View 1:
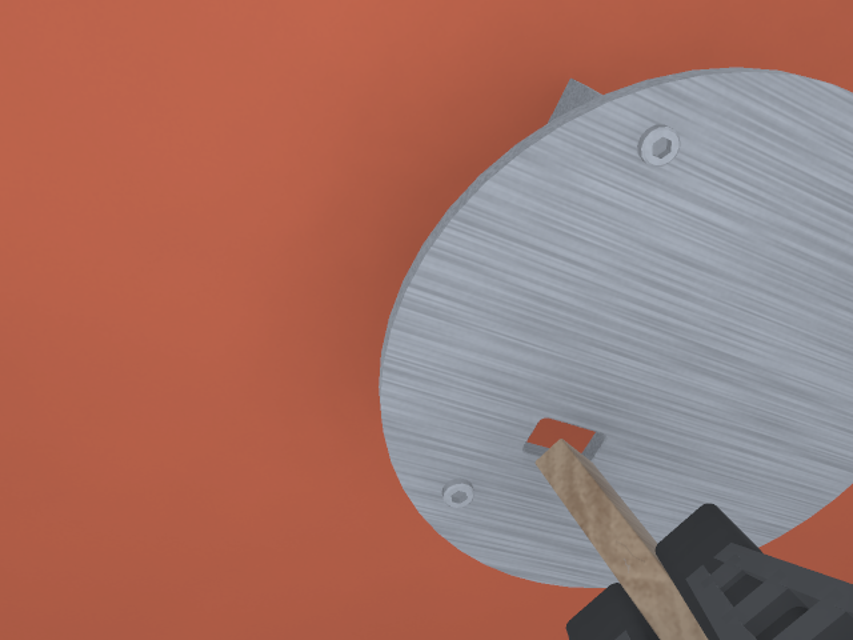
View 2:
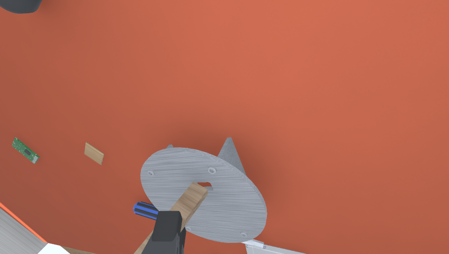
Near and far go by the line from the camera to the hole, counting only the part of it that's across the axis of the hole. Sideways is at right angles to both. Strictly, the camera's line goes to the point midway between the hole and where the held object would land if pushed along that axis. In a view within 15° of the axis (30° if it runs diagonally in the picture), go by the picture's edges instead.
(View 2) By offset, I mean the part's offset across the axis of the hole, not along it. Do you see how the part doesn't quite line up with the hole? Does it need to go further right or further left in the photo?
It needs to go further right.
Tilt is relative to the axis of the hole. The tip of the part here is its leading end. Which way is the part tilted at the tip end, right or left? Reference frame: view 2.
Right
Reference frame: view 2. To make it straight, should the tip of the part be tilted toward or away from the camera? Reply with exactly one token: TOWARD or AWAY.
AWAY
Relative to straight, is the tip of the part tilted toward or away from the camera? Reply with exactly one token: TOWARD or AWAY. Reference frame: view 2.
TOWARD
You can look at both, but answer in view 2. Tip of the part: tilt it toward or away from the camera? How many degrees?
Away, 10°
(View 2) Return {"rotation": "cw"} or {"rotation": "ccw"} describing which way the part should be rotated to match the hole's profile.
{"rotation": "ccw"}
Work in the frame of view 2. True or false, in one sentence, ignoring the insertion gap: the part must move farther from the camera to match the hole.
True, it must move farther from the camera.
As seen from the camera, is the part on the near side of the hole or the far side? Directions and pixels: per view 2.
near
